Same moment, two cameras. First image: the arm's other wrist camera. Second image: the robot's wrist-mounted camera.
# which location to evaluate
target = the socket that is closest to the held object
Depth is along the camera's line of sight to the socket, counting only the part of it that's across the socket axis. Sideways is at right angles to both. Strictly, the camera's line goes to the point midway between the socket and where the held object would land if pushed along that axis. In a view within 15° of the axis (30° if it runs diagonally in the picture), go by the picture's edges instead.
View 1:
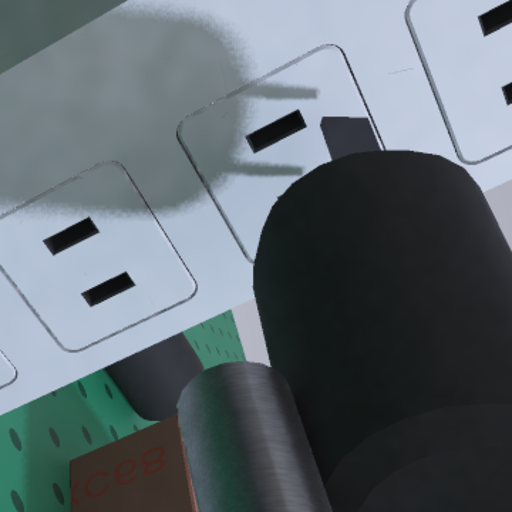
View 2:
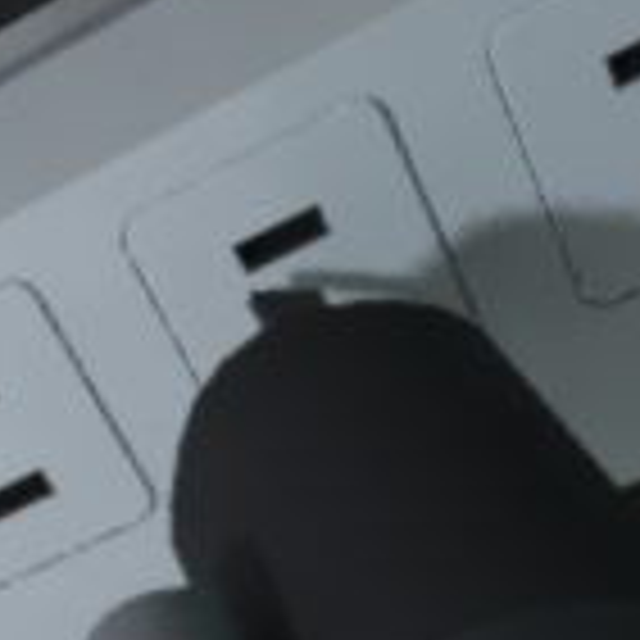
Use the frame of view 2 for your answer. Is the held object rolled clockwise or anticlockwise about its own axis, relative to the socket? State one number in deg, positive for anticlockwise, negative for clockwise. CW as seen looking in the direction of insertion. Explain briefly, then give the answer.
Across its tip, its midline runs from [236, 358] to [304, 357]
Matched to the socket, that would run from [239, 374] to [302, 341]
So it's rolled about 32° clockwise
So: -32
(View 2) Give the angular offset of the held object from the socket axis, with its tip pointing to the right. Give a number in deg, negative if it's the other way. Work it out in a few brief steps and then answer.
Tip at [270, 358]
30 mm back along its center line: [376, 529]
If it were straight, that would be at [348, 542]
The difference has a component of 31.0 px to the right
At about 13.31 px/mm, that's 31.0 / 13.31 = 2.3 mm
Its tail end leans asin(2.3 / 30) = 4° that way, so its tip points to the left
So: -4
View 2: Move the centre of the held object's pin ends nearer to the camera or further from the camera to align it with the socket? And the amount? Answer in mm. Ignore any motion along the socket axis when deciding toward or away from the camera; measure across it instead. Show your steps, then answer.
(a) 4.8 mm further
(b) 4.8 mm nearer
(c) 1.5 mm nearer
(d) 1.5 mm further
View 2: tip at [270, 358], socket at [307, 293]
View 1: tip at [332, 158], socket at [291, 162]
Let g be the gap along the axis, d the offset away from view 2's camera, and s the offset to the right in view 2
s ≈ -5.3 mm
In view 2 it looks 3.9 mm out along the axis: 0.51 g + 0.86 d + 0.02 s = 3.9
In view 1 it looks 1.9 mm out along the axis: 0.59 g - 0.8 d = 1.9
Solving: g = 5.3 mm, d = 1.5 mm
So: c
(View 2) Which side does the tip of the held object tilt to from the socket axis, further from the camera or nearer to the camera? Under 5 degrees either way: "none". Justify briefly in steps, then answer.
Tip at [270, 358]
30 mm back along its center line: [376, 529]
If it were straight, that would be at [348, 542]
The difference has a component of 1.6 px nearer to the camera
At about 10.04 px/mm, that's 1.6 / 10.04 = 0.2 mm
Its tail end leans asin(0.2 / 30) = 0° that way
So: none
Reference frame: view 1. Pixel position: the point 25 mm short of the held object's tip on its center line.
[372, 270]
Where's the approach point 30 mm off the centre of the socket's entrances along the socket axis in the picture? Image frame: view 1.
[349, 287]
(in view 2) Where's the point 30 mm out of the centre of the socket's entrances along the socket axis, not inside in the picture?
[390, 465]
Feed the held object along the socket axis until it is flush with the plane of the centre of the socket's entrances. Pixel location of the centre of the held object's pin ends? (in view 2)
[259, 331]
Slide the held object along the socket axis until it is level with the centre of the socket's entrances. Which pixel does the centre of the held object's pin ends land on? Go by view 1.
[322, 138]
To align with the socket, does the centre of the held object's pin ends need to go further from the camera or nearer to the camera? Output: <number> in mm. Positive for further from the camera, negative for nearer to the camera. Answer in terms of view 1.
1.4
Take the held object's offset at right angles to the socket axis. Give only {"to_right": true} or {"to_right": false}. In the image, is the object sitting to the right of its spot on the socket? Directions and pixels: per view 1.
{"to_right": true}
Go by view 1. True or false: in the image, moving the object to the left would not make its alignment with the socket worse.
True
